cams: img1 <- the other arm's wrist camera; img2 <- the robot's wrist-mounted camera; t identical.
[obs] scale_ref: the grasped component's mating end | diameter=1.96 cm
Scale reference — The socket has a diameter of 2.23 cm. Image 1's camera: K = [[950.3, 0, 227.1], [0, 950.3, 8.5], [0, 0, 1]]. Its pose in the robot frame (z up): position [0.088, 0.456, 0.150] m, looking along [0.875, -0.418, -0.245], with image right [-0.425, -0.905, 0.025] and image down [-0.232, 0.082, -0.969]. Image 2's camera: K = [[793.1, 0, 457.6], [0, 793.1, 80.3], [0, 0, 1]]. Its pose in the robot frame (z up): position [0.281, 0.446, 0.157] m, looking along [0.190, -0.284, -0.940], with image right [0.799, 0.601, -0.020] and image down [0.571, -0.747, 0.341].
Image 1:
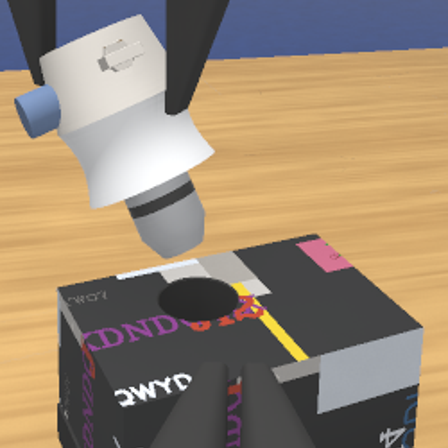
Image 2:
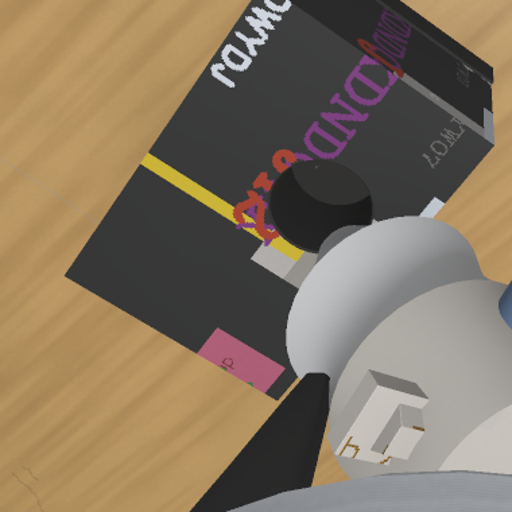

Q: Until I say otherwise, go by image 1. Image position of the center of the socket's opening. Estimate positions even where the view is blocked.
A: [198, 298]
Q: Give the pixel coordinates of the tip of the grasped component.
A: [183, 248]
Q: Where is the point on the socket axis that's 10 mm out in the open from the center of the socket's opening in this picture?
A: [198, 266]
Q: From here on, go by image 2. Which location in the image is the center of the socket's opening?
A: [320, 208]
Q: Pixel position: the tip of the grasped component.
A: [346, 252]
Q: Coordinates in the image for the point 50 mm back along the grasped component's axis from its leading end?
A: [463, 414]
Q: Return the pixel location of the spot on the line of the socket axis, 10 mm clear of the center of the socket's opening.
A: [311, 232]
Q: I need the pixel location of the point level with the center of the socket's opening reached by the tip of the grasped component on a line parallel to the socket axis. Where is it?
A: [354, 224]
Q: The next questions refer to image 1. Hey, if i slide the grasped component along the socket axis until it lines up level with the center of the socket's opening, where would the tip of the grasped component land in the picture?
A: [182, 285]
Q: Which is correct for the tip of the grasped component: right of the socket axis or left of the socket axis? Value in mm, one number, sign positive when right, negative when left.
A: -4.4
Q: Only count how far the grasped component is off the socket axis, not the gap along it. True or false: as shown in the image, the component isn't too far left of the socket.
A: False
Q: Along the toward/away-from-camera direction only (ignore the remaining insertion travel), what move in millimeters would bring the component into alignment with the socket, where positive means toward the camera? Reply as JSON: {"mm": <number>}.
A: {"mm": 6.9}
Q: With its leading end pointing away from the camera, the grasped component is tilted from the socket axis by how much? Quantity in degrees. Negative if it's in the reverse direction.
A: -16
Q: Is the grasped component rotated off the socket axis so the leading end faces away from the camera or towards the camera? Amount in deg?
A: towards, 16 deg
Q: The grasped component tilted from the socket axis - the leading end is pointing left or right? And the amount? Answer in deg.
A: right, 25 deg
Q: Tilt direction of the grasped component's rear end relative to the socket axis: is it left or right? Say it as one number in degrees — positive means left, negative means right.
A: +25
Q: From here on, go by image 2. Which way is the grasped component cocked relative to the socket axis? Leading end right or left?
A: left
